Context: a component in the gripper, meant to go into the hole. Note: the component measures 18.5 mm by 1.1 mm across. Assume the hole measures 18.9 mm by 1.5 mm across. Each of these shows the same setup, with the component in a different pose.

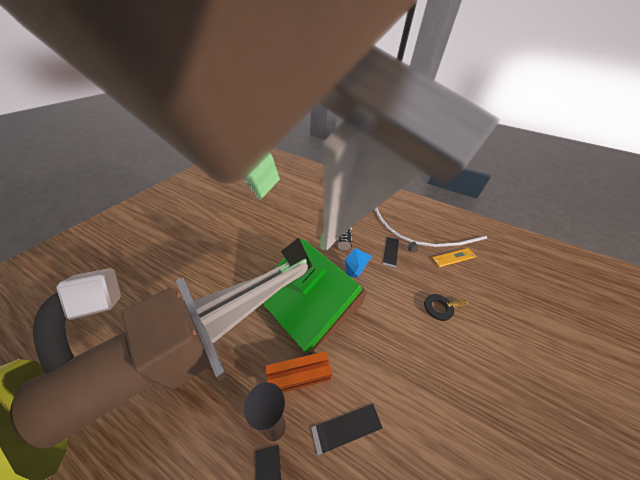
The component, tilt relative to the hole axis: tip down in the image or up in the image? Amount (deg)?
6 degrees down
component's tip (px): [306, 273]
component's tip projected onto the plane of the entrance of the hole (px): [308, 275]

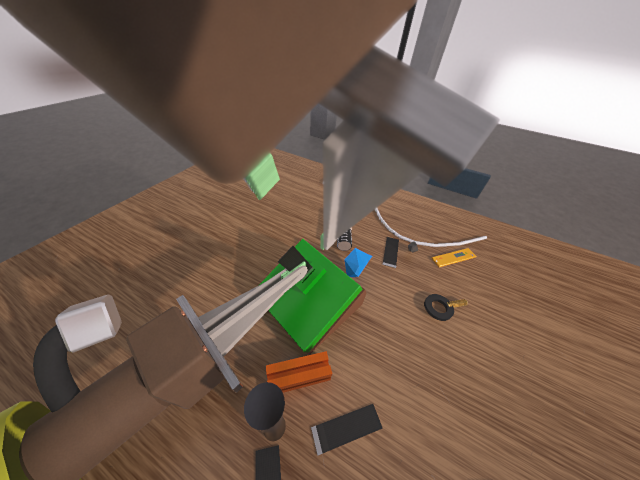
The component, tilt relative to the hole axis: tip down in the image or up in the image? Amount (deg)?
0 degrees
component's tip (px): [307, 274]
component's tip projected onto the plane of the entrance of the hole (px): [308, 275]

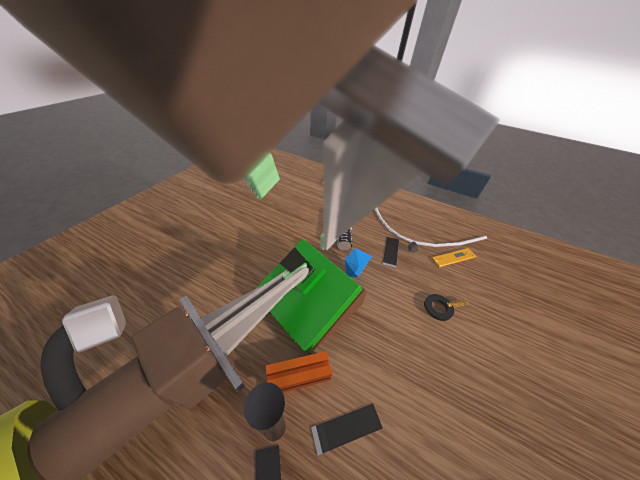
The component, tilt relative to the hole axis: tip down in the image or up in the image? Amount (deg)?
0 degrees
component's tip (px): [308, 275]
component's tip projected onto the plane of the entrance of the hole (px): [308, 275]

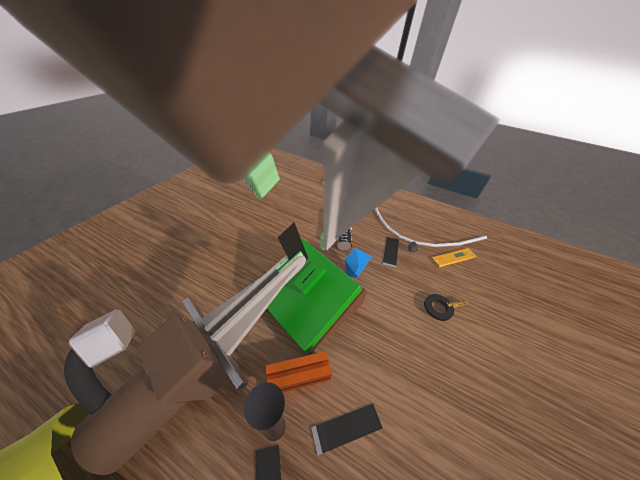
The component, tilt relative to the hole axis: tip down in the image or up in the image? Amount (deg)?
11 degrees down
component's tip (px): [302, 266]
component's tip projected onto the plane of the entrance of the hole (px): [309, 273]

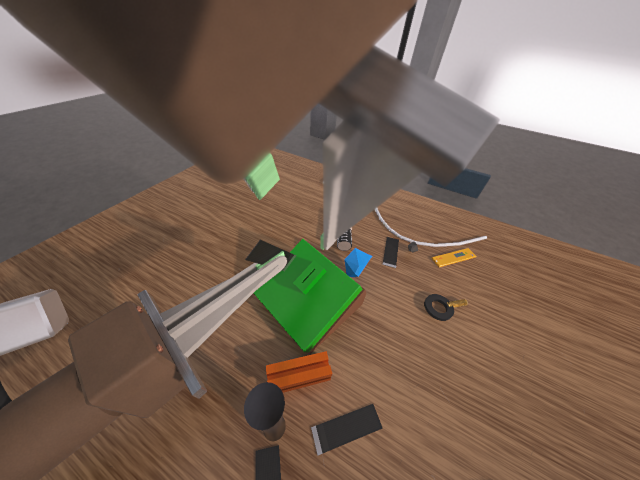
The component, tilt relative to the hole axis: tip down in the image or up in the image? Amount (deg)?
9 degrees up
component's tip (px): [290, 263]
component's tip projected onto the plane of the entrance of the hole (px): [301, 273]

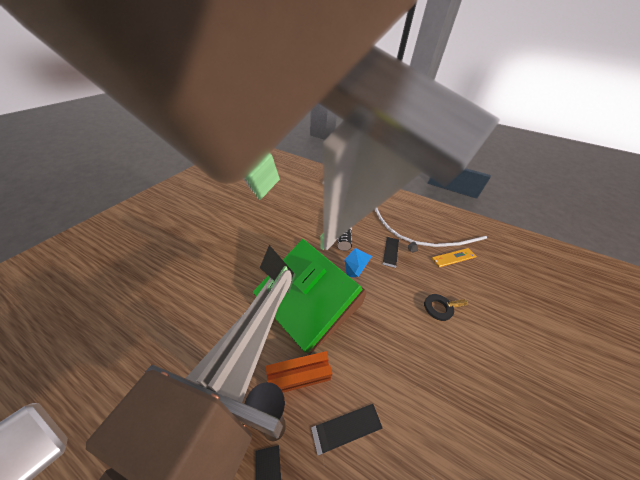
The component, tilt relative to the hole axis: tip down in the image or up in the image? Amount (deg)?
4 degrees down
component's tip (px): [291, 283]
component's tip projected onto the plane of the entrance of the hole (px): [301, 291]

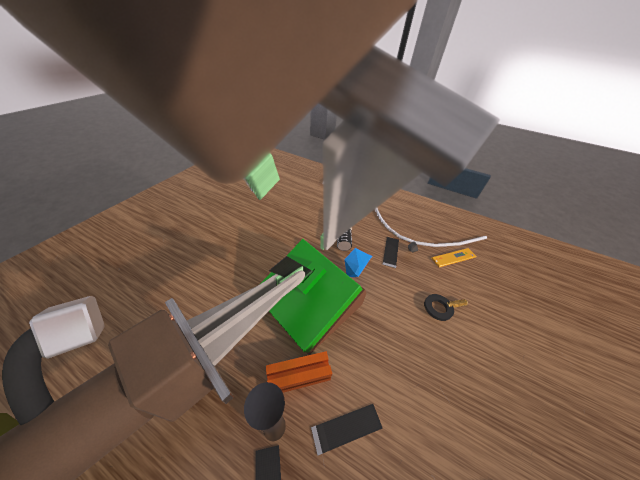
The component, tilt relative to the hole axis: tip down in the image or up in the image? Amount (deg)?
6 degrees up
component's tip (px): [305, 276]
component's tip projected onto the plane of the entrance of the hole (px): [308, 279]

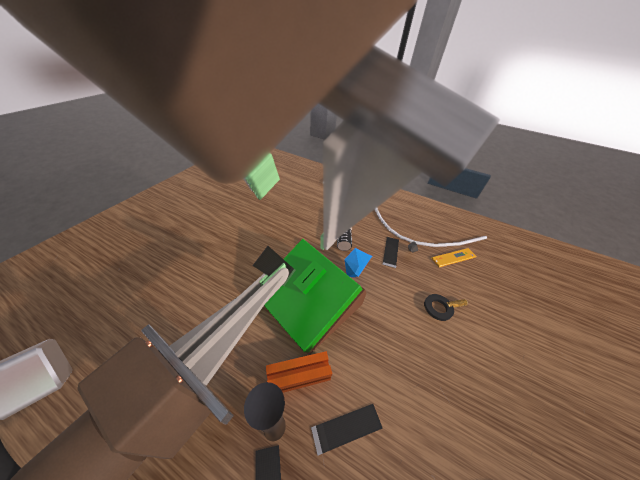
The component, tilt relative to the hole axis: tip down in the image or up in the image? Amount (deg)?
0 degrees
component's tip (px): [289, 277]
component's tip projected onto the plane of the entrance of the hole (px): [298, 284]
